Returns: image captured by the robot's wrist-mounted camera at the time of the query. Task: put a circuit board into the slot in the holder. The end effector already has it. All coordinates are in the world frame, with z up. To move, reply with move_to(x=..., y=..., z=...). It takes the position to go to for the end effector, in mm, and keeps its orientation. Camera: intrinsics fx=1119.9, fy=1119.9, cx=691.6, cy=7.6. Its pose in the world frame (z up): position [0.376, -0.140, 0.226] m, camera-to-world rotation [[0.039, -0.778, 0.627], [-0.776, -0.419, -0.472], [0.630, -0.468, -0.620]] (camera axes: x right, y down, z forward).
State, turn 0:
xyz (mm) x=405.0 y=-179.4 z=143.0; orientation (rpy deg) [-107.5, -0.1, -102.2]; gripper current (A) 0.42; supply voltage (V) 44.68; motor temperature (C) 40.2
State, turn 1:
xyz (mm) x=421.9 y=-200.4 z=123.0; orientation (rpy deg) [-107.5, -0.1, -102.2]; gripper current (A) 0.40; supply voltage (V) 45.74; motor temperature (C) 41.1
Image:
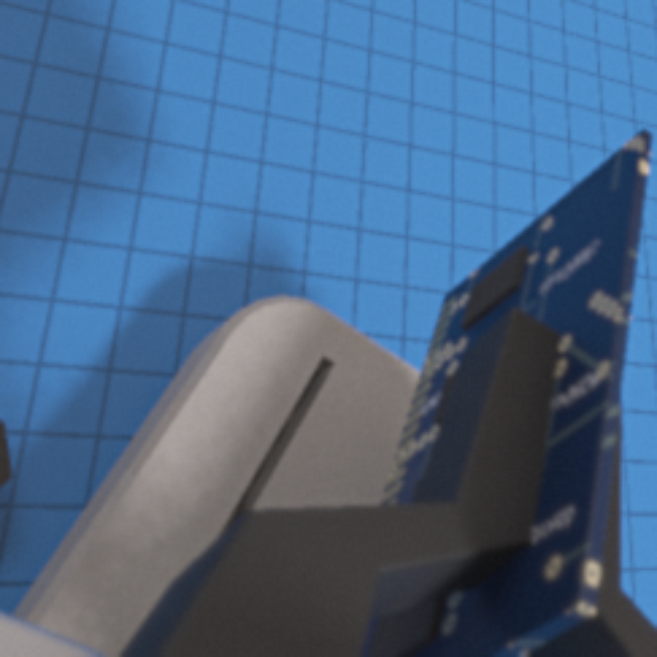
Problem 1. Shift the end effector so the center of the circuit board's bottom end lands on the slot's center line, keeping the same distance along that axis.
move_to(x=421.2, y=-195.4, z=123.0)

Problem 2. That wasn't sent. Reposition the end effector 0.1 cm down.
move_to(x=421.9, y=-200.4, z=122.0)

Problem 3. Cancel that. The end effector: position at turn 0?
x=405.0 y=-179.4 z=143.0
